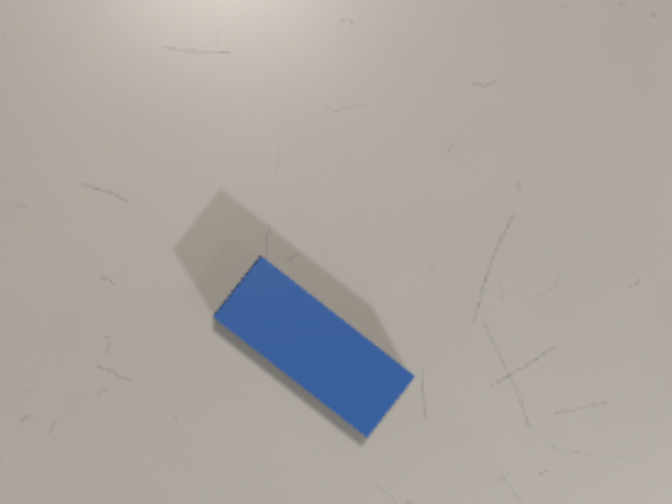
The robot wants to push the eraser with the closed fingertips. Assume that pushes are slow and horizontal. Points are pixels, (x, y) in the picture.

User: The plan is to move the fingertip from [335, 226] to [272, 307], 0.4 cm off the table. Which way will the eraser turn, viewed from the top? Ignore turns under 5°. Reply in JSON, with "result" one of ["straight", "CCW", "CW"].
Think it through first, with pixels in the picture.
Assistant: In the picture, it goes mostly down.
The center of mass is at [312, 345].
The push's line passes left of the center of mass.
Pushing down, left of the center of mass, turns it counterclockwise.
Answer: {"result": "CCW"}
